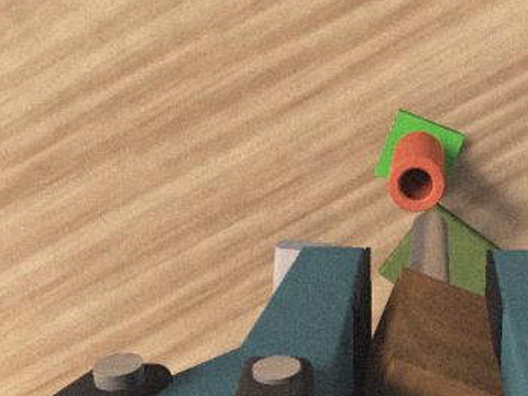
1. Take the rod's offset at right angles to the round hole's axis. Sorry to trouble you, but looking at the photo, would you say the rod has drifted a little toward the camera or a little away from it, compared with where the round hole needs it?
away
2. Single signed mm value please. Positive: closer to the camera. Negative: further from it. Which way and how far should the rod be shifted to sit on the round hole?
2
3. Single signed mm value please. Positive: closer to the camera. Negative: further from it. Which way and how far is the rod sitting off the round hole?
-2
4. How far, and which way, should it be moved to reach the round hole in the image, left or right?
3 mm left
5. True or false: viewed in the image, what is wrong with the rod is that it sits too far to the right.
True
